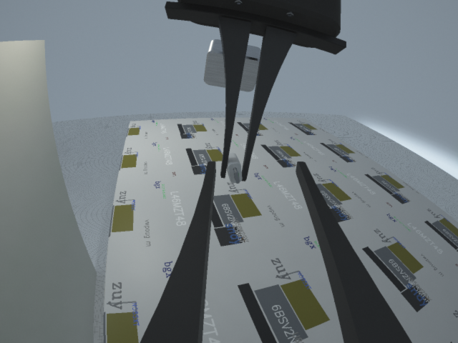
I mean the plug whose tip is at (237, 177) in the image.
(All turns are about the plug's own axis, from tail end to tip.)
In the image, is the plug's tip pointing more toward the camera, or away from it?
toward

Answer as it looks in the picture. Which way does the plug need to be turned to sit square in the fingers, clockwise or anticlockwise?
clockwise
